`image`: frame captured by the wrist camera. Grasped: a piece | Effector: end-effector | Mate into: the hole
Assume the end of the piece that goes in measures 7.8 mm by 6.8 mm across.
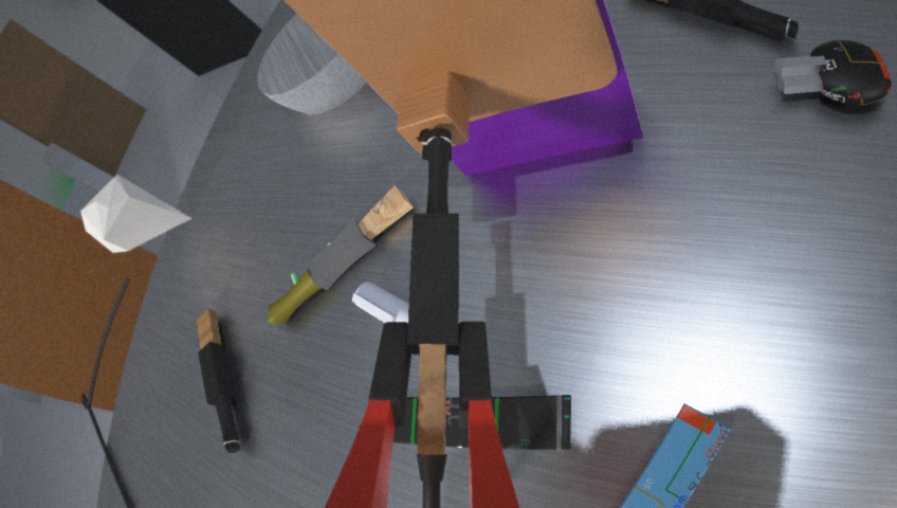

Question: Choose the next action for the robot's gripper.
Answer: Turn the piece 27 degrees anticlockwise, as seen from its rear end. Shift the piece 1.9 mm to the left and 3.4 mm away from the viewer. Then slide it straight in.

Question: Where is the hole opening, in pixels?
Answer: [432, 136]

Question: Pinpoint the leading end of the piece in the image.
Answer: [439, 134]

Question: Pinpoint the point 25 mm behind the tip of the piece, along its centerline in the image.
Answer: [437, 214]

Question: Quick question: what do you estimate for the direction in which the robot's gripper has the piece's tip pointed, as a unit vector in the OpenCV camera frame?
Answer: [0.01, -0.92, 0.39]

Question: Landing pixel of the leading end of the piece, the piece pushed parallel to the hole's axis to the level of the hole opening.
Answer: [439, 129]
